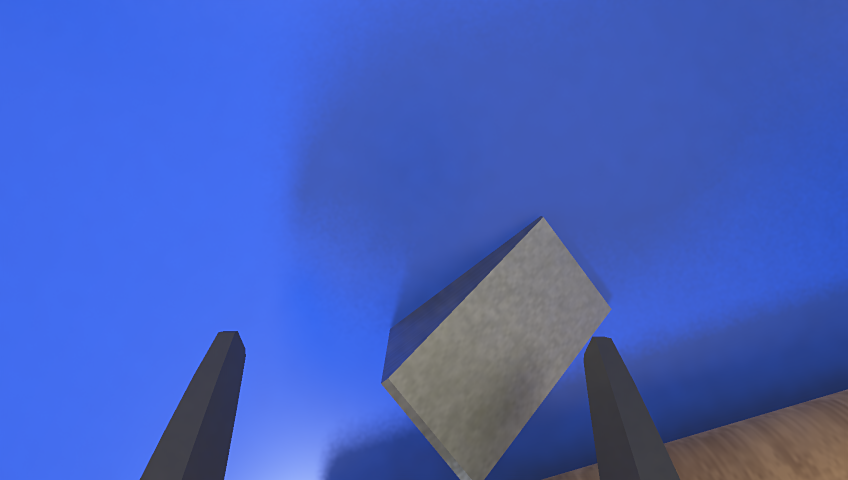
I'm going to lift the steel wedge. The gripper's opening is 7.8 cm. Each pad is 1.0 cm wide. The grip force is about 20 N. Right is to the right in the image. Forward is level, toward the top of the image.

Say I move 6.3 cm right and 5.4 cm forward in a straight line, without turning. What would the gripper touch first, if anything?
Nothing
